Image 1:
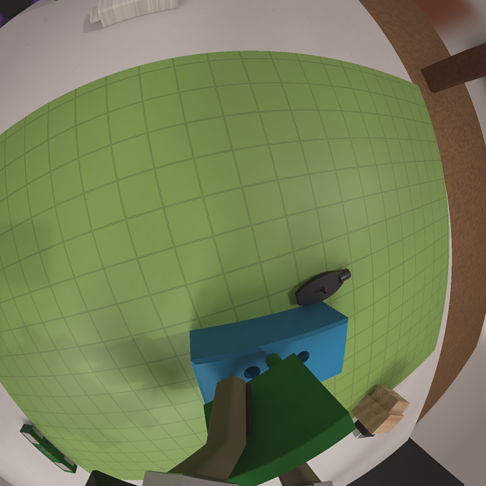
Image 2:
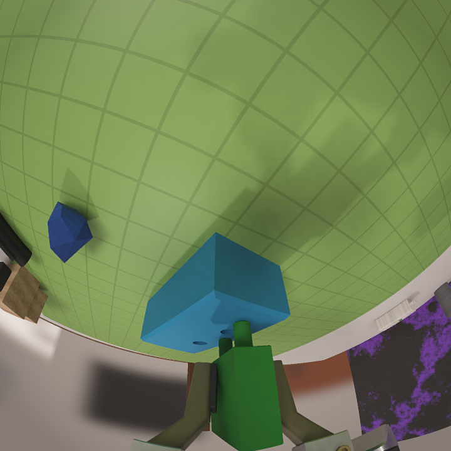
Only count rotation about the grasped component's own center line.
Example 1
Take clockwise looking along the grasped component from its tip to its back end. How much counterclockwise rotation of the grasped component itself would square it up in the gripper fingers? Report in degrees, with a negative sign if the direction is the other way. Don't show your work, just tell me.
-15

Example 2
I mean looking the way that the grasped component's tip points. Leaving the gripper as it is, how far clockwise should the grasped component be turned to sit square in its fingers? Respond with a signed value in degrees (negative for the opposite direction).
-15

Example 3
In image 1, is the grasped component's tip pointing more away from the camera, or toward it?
away

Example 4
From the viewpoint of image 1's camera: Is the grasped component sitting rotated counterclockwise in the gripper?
no

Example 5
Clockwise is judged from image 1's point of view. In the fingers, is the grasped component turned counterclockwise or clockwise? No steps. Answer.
clockwise
